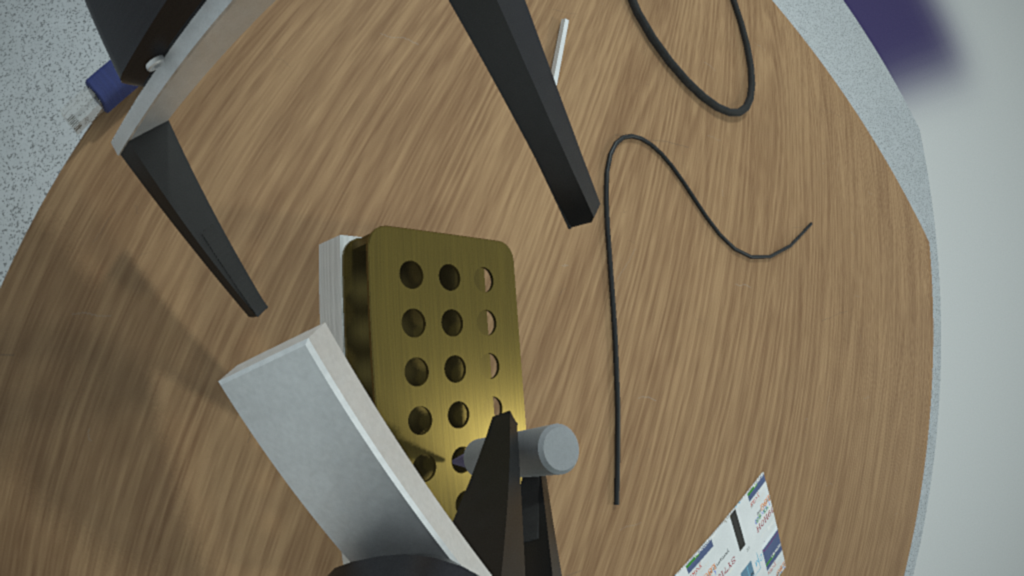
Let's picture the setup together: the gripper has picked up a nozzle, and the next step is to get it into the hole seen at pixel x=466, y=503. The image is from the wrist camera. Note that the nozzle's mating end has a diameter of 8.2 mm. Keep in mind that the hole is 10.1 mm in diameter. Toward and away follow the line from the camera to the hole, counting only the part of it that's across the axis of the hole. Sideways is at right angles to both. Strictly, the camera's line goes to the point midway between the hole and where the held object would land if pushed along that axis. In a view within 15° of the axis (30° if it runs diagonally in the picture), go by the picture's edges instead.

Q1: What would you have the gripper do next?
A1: Swing the nozzle's rear end 7° toward the bottom of the picture and 13° away from the viewer, pivoting on its leading end. Move the nozzle 13.9 mm toward the bottom of the picture and 12.2 mm away from the viewer. Then slide it straight in.
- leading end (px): [454, 461]
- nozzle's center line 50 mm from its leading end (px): [536, 452]
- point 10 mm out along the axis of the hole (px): [483, 508]
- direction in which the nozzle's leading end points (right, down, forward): [-0.54, 0.34, 0.77]
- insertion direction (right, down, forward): [-0.70, 0.14, 0.70]
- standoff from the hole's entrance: 2.7 mm
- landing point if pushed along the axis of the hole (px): [449, 460]
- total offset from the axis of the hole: 18.5 mm
